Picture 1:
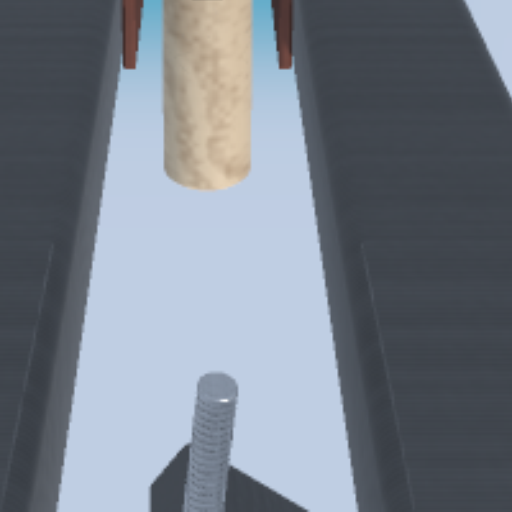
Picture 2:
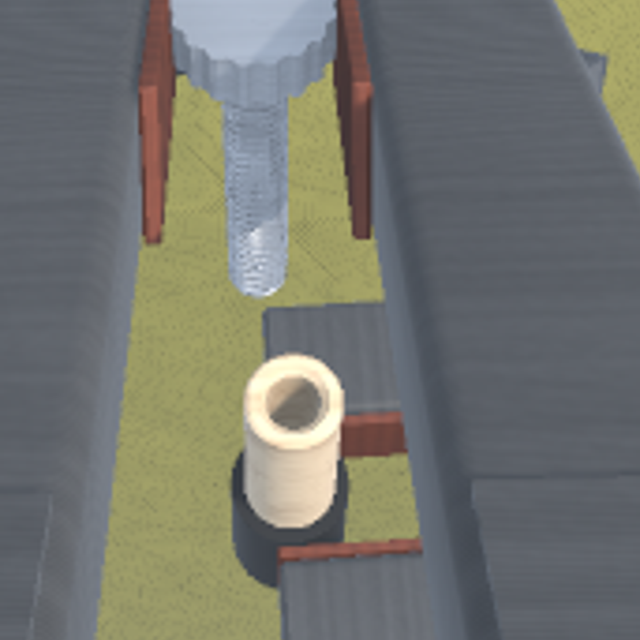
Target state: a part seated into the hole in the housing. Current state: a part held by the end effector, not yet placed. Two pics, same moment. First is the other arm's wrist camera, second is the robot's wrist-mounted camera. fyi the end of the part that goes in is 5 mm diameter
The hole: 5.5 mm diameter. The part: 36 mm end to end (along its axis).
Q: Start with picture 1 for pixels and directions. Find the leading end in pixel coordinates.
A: (218, 384)

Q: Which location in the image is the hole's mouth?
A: (207, 168)

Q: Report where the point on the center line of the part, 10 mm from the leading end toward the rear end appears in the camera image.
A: (209, 455)

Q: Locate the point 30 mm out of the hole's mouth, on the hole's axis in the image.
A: (207, 402)

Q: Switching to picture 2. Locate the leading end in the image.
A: (258, 272)

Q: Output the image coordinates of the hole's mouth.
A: (293, 399)

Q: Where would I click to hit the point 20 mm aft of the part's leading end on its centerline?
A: (255, 131)

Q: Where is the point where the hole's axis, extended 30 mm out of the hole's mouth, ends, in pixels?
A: (299, 259)

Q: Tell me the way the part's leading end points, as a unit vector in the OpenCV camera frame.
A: [0.00, 0.69, 0.72]

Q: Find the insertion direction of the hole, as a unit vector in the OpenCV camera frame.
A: [-0.01, 0.62, 0.79]

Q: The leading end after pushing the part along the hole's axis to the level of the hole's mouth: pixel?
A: (257, 414)

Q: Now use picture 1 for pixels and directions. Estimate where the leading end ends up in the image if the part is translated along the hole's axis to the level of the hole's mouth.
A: (218, 152)

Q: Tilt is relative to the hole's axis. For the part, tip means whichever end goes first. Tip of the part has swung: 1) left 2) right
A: 2

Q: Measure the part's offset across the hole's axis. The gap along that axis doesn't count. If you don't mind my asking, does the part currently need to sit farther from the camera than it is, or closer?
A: closer

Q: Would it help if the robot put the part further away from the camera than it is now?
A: No
